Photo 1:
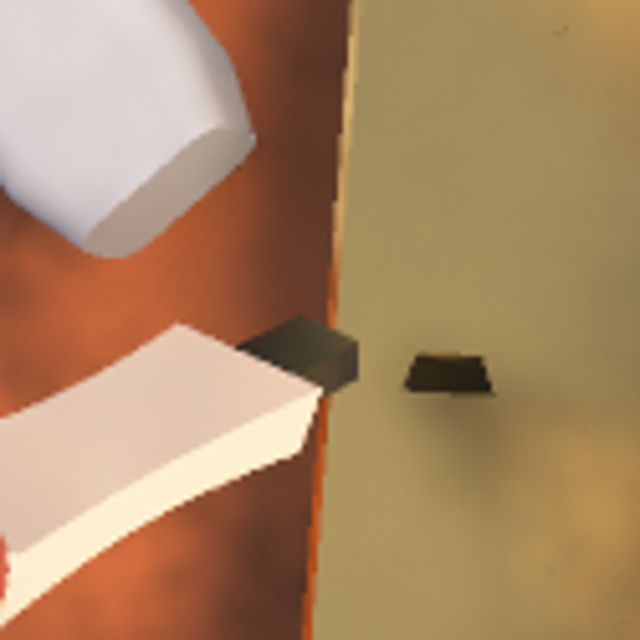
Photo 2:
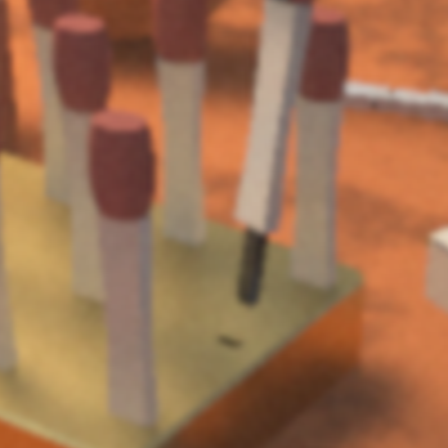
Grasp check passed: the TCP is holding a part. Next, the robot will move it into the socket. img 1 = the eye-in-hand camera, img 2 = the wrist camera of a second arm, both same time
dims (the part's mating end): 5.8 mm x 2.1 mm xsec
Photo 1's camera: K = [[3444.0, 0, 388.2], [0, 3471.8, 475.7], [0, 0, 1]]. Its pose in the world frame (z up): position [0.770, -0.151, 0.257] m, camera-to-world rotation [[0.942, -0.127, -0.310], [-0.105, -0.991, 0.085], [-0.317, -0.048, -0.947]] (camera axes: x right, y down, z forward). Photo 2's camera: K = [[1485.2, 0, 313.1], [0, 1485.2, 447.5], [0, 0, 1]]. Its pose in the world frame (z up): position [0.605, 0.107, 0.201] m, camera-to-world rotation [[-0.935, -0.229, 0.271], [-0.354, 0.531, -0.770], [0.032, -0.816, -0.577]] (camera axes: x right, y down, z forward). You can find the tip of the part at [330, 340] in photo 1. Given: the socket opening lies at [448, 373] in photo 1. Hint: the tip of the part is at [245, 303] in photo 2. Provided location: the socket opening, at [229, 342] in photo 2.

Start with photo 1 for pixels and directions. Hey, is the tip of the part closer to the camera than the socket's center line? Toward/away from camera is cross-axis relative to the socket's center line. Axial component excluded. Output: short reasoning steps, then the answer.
Photo 1: leading end at [330, 340], socket at [448, 373]
Photo 2: leading end at [245, 303], socket at [229, 342]
Let g be the gap along the axis, d the offset away from photo 1's camera, and s the offset downward in photo 1
s ≈ -0.2 mm
In photo 1 it looks 7.6 mm out along the axis: 0.31 g + 0.95 d = 7.6
In photo 2 it looks 7.5 mm out along the axis: 0.85 g - 0.36 d + 0.37 s = 7.5
Solving: g = 10.8 mm, d = 4.5 mm
So: no
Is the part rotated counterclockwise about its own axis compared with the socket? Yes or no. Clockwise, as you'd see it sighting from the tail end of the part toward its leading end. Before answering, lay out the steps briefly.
Across its leading end, its midline runs from [301, 327] to [359, 353]
Matched to the socket, that would run from [299, 338] to [361, 342]
So it's rolled about 21° clockwise
So: no
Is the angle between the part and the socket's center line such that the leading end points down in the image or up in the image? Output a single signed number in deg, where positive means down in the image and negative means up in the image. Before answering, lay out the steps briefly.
Leading end at [330, 340]
30 mm back along its center line: [143, 436]
If it were straight, that would be at [142, 292]
The difference has a component of 139.7 px down in the image
At about 18.85 px/mm, that's 139.7 / 18.85 = 7.4 mm
Its tail end leans asin(7.4 / 30) = 14° that way, so its leading end points up in the image
So: -14
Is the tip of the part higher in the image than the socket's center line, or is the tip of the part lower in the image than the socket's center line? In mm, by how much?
0.2 mm higher
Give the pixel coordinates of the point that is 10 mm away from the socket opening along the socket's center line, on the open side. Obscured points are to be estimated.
[399, 361]
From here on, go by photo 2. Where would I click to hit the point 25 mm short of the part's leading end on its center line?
[263, 176]
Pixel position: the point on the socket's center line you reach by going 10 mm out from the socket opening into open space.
[229, 298]
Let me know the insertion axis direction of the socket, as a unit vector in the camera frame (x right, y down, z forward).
[-0.03, 0.82, 0.58]
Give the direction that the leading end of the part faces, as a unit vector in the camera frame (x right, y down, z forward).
[-0.16, 0.91, 0.38]
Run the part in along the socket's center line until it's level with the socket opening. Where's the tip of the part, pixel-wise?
[245, 350]
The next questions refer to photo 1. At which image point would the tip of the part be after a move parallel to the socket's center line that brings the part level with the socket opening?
[385, 354]
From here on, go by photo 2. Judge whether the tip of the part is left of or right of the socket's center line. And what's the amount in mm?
3.1 mm right
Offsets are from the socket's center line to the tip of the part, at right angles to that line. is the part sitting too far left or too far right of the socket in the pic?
too far right
